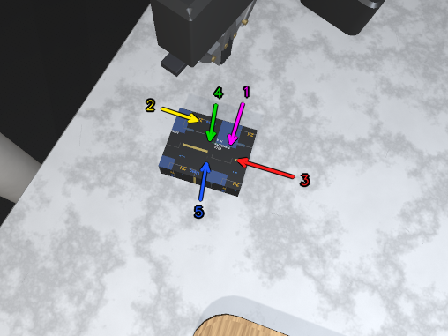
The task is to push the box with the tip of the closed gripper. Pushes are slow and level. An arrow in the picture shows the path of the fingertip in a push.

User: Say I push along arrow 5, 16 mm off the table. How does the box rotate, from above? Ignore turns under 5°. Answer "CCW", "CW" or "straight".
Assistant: straight
